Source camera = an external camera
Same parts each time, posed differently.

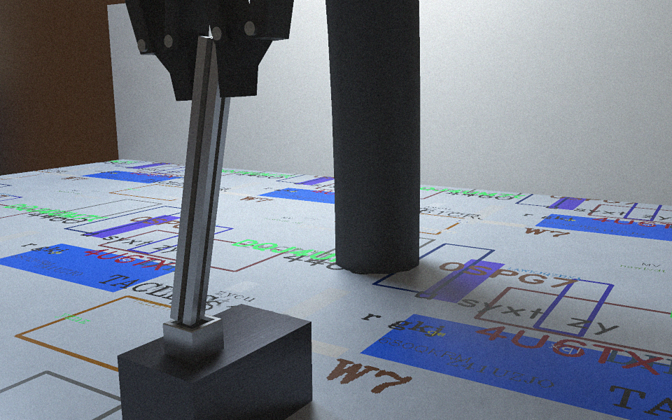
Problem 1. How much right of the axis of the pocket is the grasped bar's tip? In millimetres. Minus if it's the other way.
-2.1

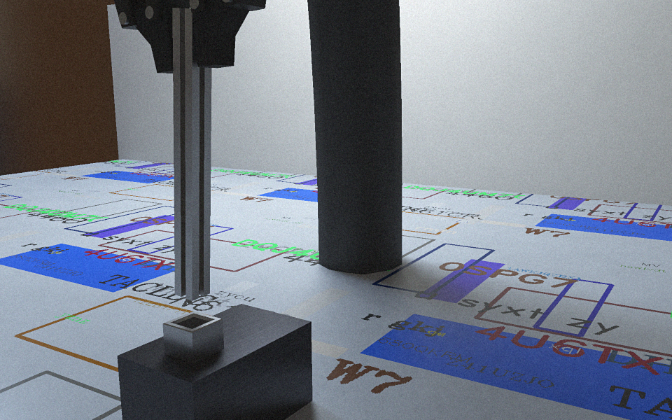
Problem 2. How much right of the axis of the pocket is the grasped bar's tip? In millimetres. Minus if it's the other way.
0.4

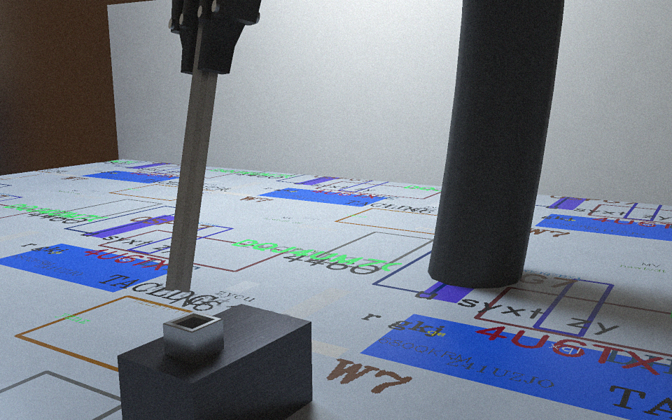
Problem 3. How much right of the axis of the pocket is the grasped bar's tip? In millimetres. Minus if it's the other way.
-5.4

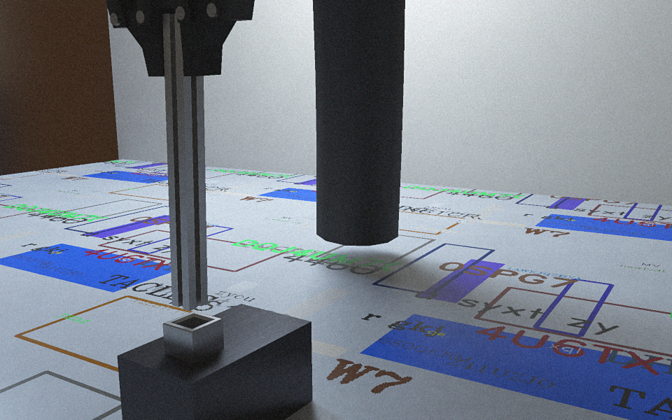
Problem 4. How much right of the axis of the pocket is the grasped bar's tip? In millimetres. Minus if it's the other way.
-0.8

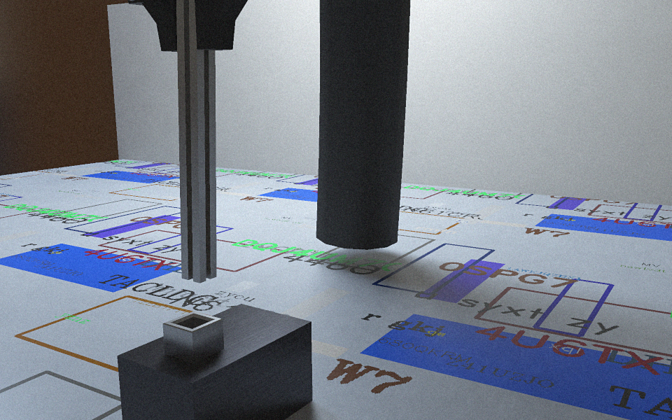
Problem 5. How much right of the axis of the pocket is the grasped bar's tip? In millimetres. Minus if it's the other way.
3.5

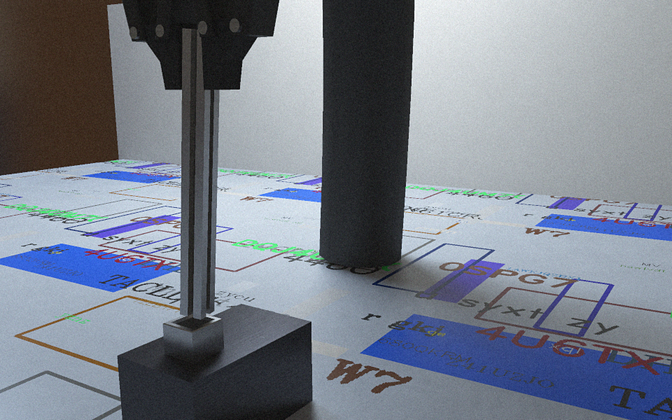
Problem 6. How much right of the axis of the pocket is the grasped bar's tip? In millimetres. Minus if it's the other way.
2.0

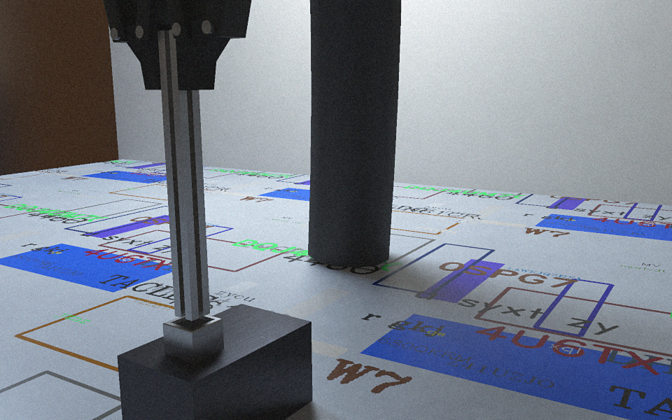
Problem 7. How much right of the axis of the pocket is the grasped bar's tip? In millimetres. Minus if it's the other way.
0.0
